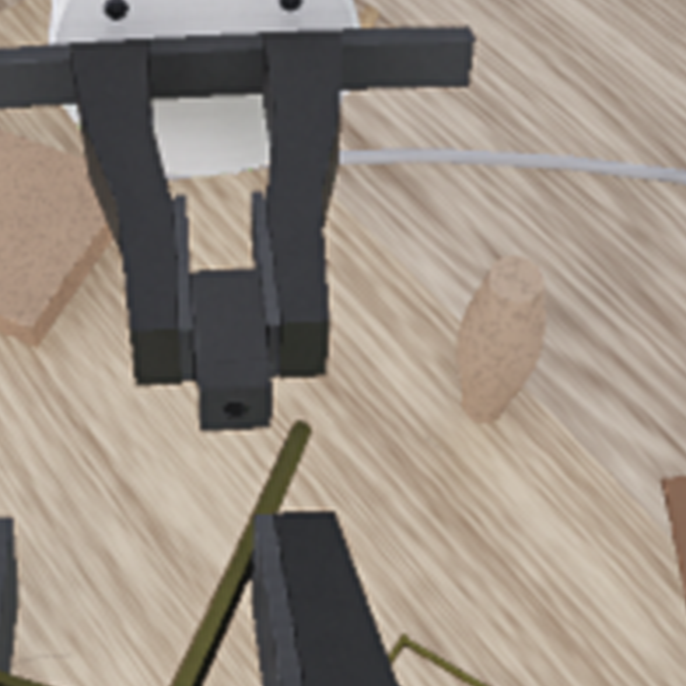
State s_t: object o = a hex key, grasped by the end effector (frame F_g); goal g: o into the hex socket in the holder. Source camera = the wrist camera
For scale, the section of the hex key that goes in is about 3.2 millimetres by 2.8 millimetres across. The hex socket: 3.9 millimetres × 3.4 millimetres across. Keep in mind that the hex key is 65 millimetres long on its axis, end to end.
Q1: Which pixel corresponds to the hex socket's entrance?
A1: (235, 410)
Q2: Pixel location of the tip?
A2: (301, 428)
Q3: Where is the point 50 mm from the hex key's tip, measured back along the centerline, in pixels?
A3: (202, 650)
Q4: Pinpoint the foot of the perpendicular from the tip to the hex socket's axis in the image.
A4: (236, 430)
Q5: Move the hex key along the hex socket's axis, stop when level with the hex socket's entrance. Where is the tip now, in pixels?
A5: (299, 409)
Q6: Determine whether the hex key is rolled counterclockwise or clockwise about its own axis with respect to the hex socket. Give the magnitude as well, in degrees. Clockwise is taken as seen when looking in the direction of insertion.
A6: Hard to tell from this view: probably between 17° clockwise and 40° counterclockwise. A closer look or another angle would help.
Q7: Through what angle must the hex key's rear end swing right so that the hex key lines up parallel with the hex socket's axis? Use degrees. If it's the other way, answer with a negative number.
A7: 16
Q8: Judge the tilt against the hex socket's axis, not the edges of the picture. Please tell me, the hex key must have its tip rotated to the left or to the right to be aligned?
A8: To the left.
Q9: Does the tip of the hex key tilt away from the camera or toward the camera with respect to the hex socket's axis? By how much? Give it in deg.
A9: Away, 24°
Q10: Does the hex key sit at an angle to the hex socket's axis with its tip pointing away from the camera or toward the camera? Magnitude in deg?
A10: Away, 24°
